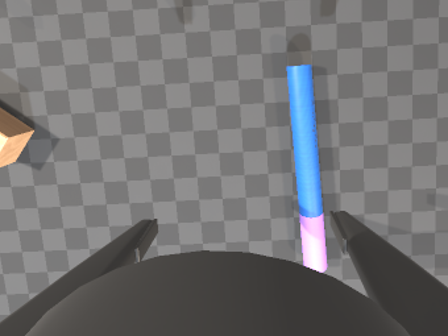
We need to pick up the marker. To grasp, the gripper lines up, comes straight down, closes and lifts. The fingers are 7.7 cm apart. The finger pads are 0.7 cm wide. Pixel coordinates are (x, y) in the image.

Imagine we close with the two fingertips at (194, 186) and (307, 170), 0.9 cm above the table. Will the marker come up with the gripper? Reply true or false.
false
